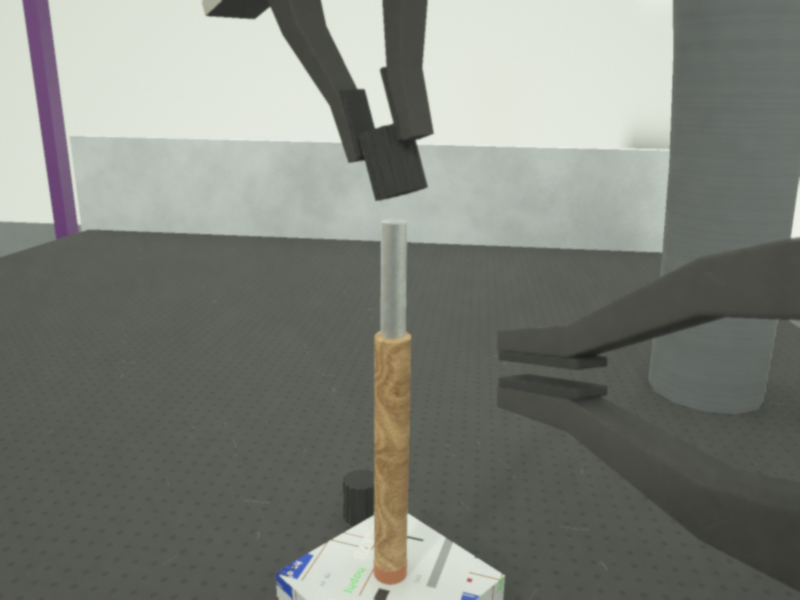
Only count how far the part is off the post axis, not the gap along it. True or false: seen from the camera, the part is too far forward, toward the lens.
False
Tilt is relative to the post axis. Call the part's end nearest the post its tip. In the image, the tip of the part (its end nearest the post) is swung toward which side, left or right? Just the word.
right
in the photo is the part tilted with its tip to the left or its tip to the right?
right
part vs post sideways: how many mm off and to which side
2 mm, right
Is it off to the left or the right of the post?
right
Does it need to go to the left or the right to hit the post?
left
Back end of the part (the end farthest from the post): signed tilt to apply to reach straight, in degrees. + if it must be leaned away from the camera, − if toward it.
-12°
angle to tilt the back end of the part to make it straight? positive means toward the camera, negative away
+12°
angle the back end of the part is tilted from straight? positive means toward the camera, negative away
-12°
